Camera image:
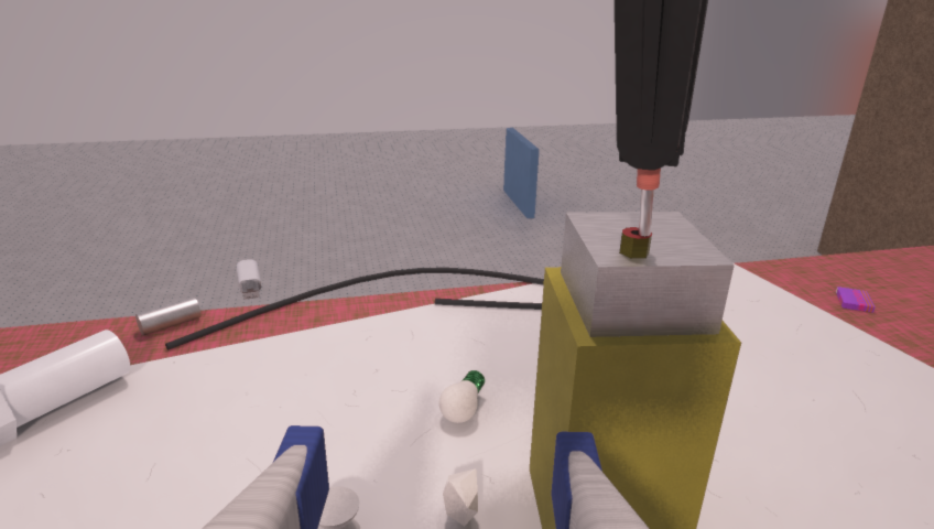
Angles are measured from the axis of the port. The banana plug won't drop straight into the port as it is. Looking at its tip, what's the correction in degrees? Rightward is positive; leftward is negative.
-4°

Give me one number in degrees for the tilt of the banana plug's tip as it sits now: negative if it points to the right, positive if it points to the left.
-4°

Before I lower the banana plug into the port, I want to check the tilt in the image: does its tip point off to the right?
Yes

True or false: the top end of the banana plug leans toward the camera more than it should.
True

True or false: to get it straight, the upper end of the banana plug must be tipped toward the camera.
False

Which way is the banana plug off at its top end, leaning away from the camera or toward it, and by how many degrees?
Toward the camera, 7°

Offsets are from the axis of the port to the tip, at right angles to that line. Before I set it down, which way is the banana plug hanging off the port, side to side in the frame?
Right

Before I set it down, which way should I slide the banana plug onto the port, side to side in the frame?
Left

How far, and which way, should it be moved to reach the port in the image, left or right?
2 mm left

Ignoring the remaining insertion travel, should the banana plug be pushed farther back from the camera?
Yes.
